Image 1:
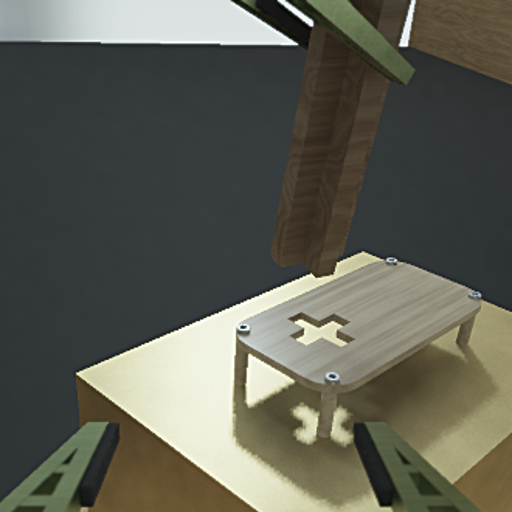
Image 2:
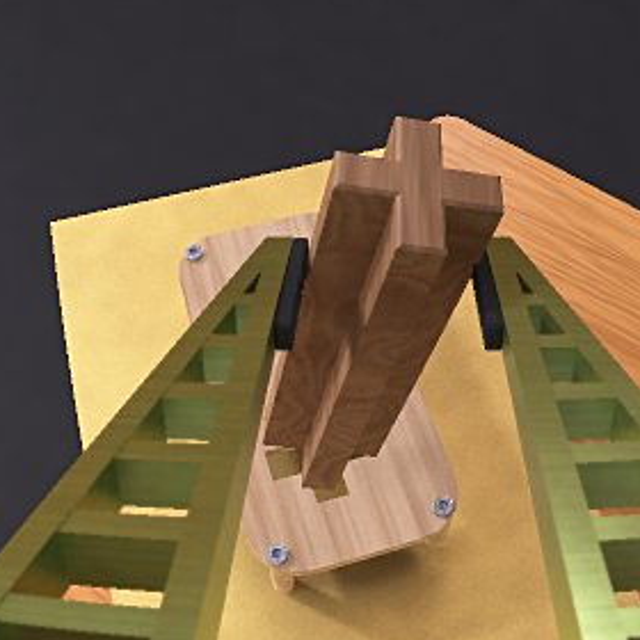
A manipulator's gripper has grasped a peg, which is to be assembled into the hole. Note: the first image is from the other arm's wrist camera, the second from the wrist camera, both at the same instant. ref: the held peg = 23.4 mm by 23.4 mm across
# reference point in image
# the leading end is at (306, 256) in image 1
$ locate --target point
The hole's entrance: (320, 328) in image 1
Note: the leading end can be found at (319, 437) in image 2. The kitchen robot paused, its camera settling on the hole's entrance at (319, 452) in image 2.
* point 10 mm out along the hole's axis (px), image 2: (317, 434)
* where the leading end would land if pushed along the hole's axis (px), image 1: (297, 336)
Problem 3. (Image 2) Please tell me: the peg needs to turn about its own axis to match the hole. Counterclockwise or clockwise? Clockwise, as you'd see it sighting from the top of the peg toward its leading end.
counterclockwise
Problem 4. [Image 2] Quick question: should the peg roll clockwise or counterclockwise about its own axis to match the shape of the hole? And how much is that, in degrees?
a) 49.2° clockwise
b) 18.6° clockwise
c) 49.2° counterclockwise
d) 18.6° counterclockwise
d
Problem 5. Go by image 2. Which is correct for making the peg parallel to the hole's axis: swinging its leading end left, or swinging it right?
right
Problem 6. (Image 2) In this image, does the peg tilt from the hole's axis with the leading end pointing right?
no
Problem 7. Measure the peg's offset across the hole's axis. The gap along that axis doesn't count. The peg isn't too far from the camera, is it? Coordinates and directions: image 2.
No, it isn't.
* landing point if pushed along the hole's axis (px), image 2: (323, 493)
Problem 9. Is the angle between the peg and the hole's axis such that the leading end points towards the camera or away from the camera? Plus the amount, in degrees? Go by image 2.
away, 2.2°
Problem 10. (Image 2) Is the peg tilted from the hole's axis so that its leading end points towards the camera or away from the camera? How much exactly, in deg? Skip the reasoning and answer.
away, 2.2°
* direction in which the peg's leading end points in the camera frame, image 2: [-0.22, 0.65, 0.73]
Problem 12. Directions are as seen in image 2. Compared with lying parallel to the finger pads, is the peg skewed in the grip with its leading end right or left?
left
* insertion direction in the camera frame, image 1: [-0.05, 0.83, 0.55]
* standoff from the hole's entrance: 29.8 mm
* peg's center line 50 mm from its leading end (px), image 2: (370, 310)
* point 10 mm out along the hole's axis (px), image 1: (324, 303)
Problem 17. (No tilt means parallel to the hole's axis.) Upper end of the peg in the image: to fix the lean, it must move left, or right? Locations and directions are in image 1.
left
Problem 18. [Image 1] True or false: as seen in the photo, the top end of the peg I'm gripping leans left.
False
